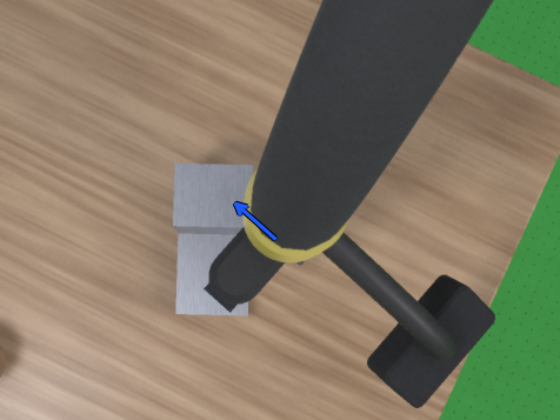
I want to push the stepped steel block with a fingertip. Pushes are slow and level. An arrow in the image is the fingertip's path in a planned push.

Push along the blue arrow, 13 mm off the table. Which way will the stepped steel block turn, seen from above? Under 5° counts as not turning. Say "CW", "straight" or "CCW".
CCW
